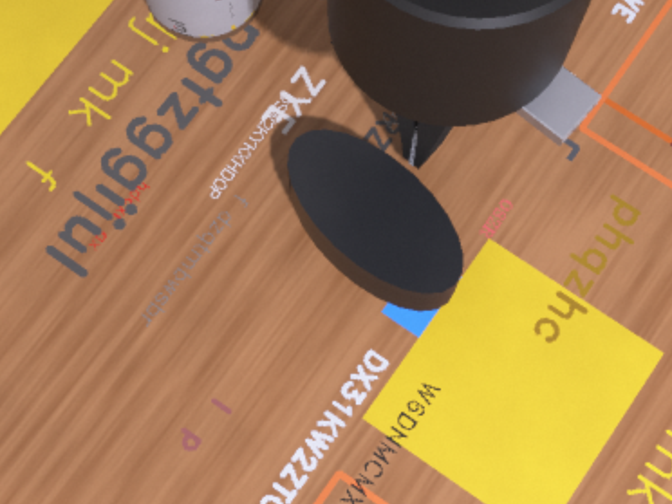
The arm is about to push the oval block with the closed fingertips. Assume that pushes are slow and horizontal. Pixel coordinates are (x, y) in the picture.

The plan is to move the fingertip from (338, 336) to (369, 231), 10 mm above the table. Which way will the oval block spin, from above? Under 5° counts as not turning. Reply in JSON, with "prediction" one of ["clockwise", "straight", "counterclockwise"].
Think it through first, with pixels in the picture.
In the picture, it goes mostly up.
The center of mass is at (373, 221).
The push's line passes through the center of mass.
Pushing up, through the center of mass, slides it with almost no turn.
Answer: {"prediction": "straight"}
